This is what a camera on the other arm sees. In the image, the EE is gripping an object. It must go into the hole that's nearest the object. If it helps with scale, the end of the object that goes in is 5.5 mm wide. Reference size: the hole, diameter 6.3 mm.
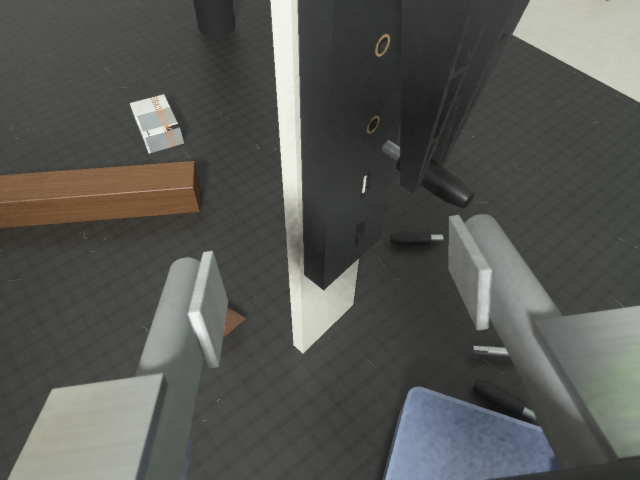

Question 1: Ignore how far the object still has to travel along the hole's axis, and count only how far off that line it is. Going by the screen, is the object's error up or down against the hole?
The error is down on the screen.
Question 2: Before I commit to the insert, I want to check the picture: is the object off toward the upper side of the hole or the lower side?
It's off toward the lower side in the picture.
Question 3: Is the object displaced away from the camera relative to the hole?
Yes
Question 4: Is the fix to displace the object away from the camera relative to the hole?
No
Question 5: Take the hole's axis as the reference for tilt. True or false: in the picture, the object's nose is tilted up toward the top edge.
True
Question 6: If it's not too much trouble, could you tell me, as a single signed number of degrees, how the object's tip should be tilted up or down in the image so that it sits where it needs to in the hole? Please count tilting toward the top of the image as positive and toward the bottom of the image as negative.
-2°
